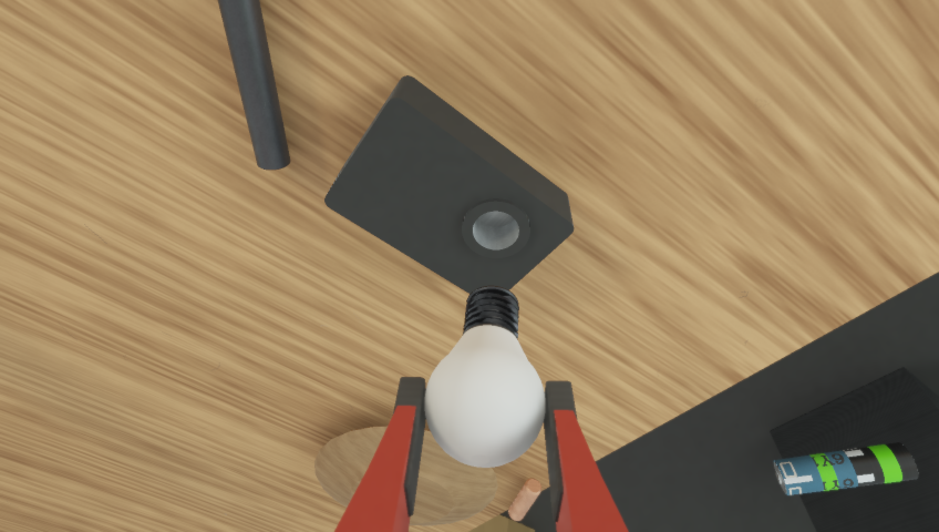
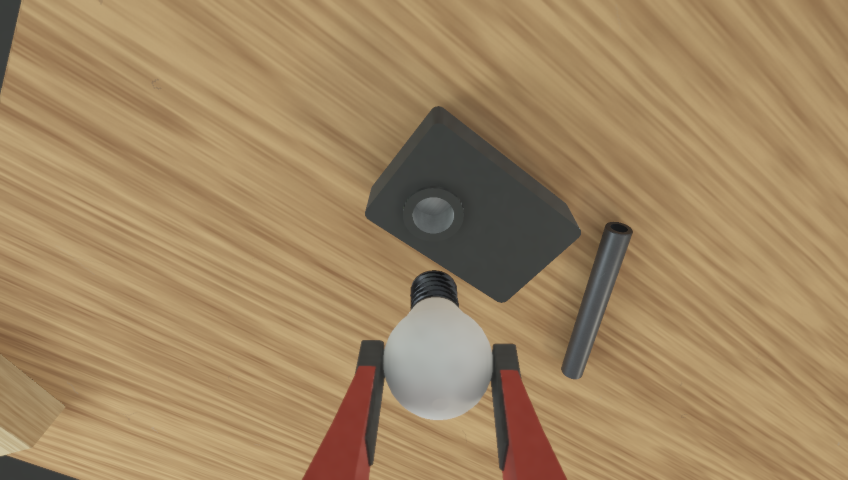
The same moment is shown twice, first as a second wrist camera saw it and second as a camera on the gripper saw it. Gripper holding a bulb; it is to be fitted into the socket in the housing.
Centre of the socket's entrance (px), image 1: (495, 231)
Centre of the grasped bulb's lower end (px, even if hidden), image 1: (492, 303)
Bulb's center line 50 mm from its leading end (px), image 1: (480, 450)
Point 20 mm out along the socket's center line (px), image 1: (494, 261)
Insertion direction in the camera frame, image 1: [0.06, -0.62, 0.79]
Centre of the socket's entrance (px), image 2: (433, 215)
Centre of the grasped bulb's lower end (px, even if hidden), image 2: (433, 288)
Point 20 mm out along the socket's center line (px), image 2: (433, 240)
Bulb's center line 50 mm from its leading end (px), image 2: (440, 398)
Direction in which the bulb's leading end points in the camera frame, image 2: [-0.02, -0.48, 0.87]
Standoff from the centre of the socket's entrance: 46.5 mm
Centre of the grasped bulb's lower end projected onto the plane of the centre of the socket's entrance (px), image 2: (433, 223)
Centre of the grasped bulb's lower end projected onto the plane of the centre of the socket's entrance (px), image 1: (496, 222)
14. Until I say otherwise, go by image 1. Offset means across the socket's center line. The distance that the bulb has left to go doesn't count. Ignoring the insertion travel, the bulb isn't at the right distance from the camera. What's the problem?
It's too close to the camera.
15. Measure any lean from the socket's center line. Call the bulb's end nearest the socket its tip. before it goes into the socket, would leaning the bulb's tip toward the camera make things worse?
yes
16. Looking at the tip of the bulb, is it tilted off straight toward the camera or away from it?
Toward
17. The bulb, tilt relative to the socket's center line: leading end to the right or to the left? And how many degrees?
Right, 2°
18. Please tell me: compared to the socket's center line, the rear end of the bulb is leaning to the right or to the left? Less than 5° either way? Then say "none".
none
